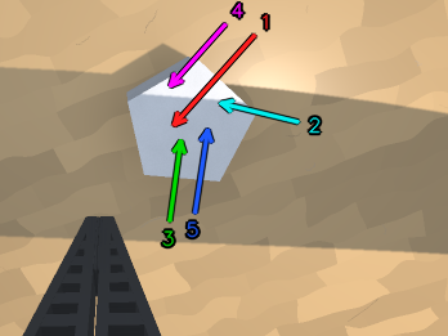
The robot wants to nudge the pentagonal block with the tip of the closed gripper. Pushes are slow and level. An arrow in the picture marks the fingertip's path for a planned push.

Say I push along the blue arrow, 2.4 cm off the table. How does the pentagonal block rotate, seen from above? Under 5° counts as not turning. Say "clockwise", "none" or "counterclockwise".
counterclockwise
